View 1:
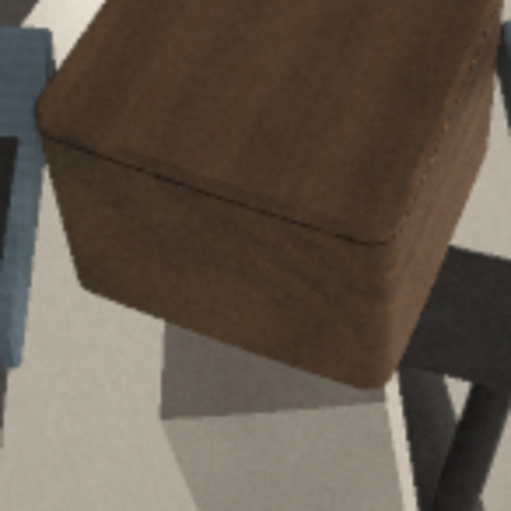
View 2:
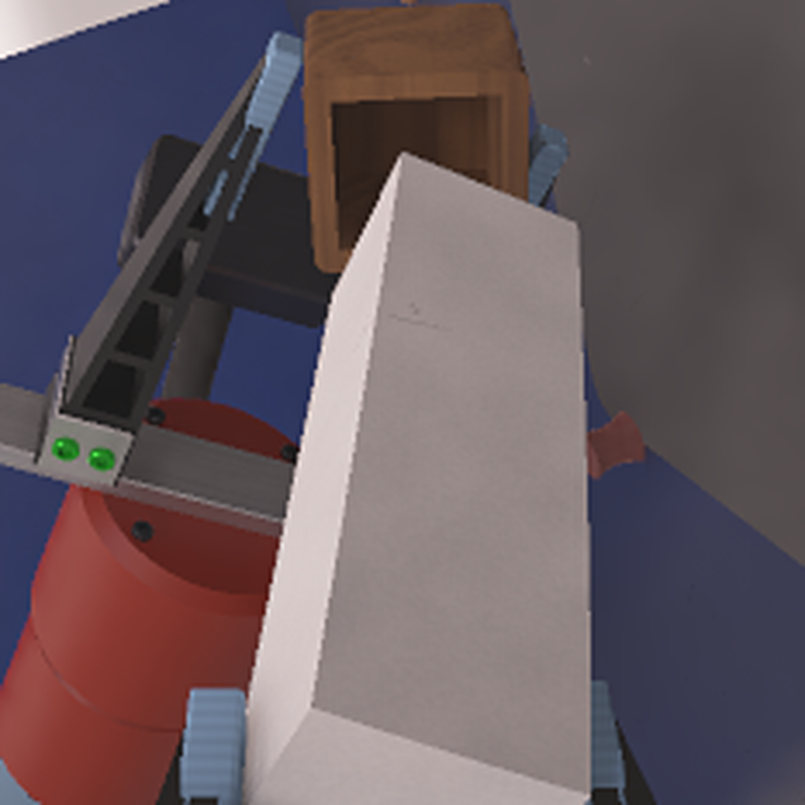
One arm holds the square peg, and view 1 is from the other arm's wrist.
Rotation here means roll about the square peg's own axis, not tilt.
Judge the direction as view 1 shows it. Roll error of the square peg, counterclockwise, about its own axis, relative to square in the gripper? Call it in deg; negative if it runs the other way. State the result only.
22
